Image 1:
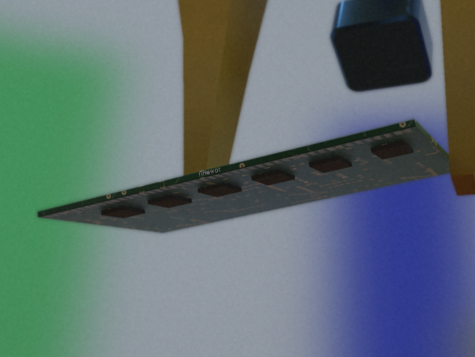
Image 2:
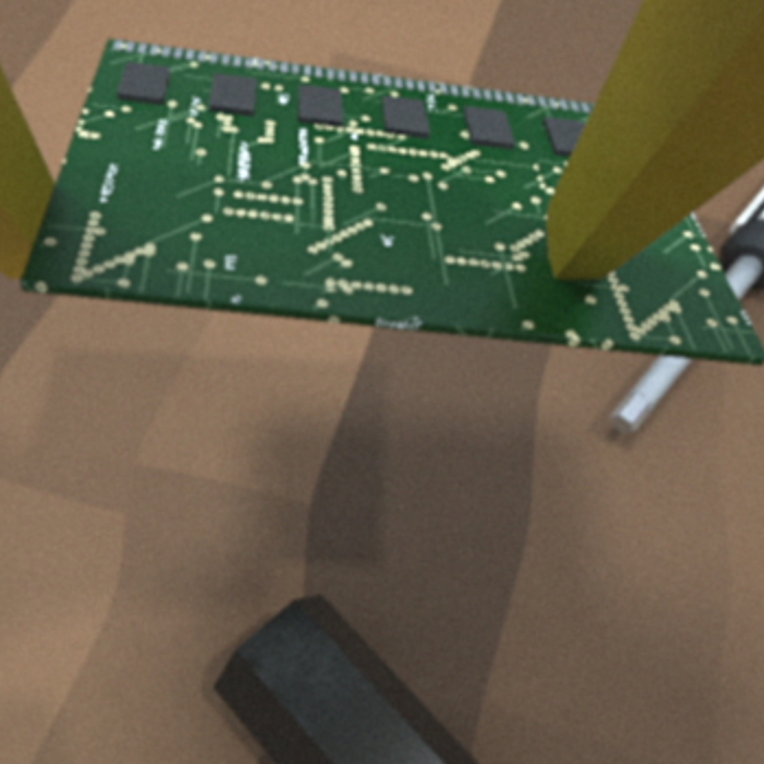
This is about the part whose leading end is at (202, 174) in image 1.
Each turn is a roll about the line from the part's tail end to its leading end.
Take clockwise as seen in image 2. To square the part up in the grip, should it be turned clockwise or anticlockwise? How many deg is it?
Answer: 7° anticlockwise

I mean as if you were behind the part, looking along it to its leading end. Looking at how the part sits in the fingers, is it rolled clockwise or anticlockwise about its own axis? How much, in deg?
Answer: 7° clockwise

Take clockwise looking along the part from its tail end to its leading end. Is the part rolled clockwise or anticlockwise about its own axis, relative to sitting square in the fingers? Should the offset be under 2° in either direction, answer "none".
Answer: clockwise

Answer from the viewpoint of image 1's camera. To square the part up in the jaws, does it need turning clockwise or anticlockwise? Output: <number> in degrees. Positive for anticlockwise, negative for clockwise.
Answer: -7
